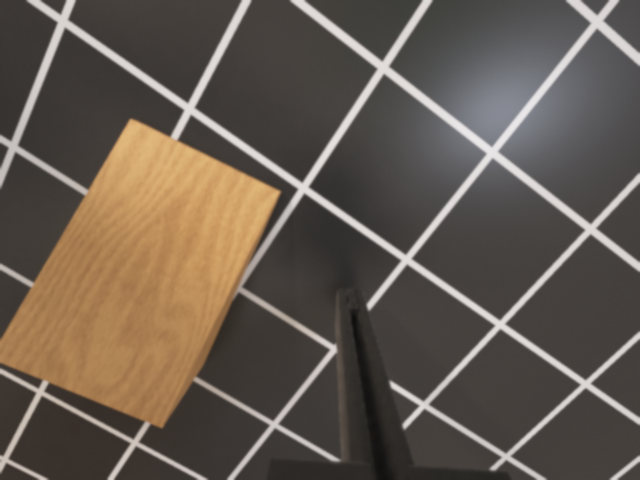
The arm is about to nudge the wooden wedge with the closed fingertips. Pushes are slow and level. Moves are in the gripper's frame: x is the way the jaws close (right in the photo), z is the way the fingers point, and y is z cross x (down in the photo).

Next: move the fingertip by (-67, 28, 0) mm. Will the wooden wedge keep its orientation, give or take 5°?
No

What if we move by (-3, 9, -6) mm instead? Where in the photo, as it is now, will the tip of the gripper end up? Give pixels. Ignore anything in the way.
(341, 338)

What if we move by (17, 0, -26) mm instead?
(418, 355)
